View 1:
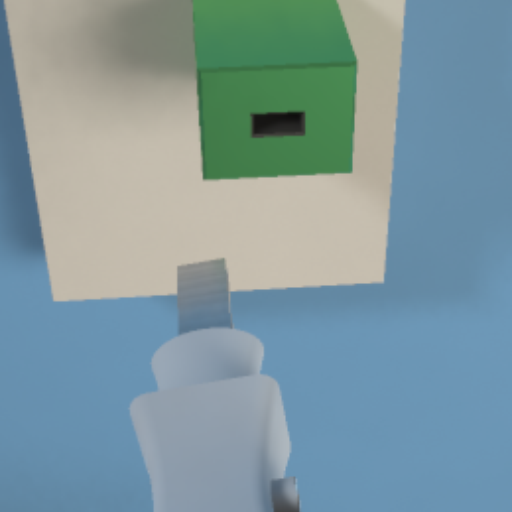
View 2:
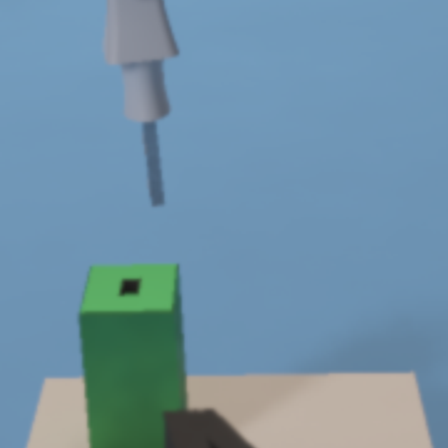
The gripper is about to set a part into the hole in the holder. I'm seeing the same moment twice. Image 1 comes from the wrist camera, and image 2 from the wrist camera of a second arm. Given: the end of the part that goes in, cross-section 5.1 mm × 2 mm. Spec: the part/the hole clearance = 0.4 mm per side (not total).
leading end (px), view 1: [202, 269]
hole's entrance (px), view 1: [278, 124]
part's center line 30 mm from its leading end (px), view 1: [215, 484]
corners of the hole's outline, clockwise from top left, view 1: [253, 115], [303, 113], [302, 133], [253, 135]
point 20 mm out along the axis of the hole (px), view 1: [296, 224]
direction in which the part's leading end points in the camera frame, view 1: [-0.09, -0.55, 0.83]
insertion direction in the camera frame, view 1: [-0.09, -0.58, 0.81]
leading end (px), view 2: [157, 200]
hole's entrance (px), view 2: [130, 286]
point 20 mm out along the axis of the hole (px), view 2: [121, 170]
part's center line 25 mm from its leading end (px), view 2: [139, 41]
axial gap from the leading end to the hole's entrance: 18.7 mm
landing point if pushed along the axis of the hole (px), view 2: [164, 313]
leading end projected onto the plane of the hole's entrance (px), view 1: [197, 172]
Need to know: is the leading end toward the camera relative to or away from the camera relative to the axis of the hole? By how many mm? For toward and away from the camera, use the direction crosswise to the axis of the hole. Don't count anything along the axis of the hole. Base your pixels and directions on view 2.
toward, 10.2 mm
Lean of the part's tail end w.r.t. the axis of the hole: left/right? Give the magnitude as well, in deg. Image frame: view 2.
left, 2 deg
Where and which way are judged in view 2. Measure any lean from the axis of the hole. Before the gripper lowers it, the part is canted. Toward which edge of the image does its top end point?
Left
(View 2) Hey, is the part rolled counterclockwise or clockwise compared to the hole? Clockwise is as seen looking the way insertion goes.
counterclockwise
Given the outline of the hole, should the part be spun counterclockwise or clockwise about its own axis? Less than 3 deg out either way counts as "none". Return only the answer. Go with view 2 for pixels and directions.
clockwise
